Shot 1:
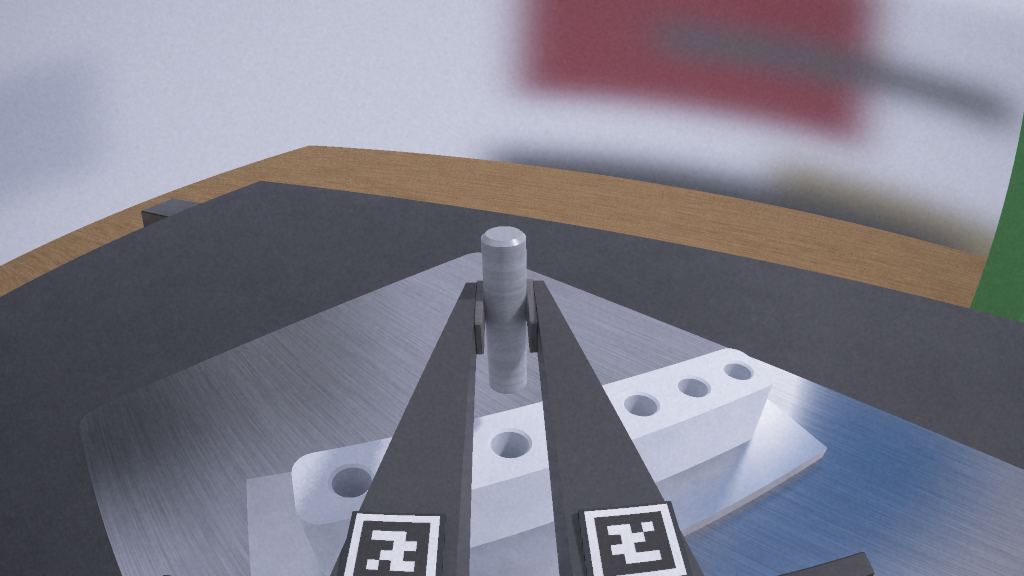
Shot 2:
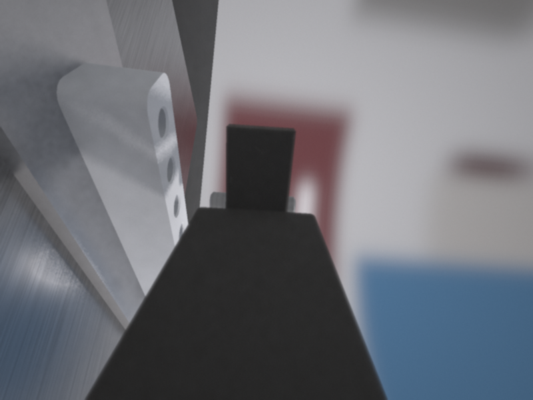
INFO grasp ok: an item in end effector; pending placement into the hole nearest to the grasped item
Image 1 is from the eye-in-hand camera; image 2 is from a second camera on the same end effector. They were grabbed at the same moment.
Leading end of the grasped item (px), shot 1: (507, 384)
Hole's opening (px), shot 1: (509, 442)
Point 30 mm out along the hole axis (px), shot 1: (512, 378)
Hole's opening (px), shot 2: (177, 205)
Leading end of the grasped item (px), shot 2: (211, 201)
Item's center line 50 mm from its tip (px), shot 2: (281, 205)
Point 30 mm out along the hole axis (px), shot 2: (222, 209)
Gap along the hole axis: 21 mm
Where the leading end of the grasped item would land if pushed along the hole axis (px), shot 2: (180, 198)
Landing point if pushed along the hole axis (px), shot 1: (506, 426)
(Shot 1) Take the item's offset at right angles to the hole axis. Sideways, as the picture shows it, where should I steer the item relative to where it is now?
Further right
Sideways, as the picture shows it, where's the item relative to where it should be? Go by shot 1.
Too far left
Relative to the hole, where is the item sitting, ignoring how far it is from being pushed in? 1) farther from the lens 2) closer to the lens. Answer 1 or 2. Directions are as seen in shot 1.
1
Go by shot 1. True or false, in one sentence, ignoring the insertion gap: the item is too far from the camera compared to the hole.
True, it is too far from the camera.
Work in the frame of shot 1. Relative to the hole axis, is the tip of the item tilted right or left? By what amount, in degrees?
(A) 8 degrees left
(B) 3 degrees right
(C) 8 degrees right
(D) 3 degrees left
B
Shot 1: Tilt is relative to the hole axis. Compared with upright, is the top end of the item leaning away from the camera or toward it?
toward
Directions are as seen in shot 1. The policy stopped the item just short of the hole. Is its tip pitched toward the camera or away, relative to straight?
Its tip is pitched away from the camera.
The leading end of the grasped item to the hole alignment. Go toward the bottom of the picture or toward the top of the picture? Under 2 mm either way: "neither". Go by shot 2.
Down
